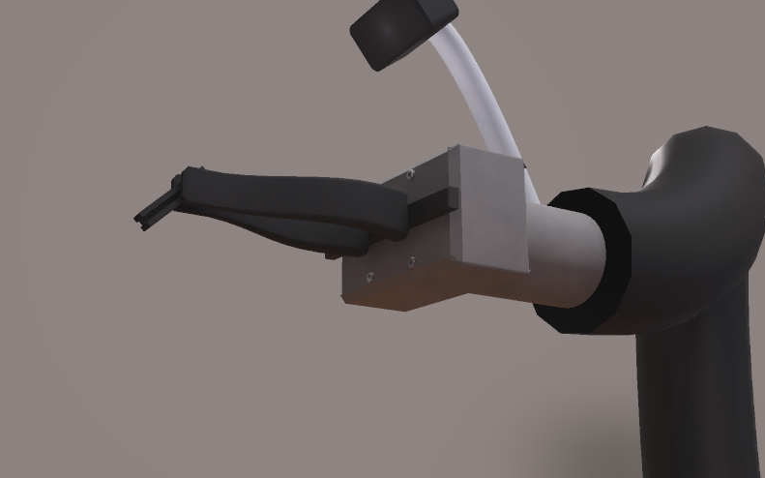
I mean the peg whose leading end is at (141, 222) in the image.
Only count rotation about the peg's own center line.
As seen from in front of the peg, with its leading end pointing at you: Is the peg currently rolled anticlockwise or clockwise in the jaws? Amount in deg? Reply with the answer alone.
5° anticlockwise
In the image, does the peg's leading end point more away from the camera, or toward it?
toward
